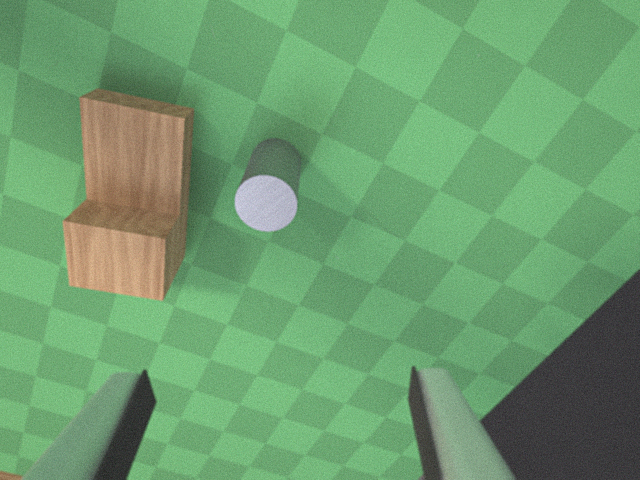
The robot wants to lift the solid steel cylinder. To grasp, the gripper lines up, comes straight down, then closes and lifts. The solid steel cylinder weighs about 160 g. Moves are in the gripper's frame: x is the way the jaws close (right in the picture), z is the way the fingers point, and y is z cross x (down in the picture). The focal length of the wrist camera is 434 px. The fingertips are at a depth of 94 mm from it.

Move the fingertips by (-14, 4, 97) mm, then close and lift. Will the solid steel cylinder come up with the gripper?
Yes
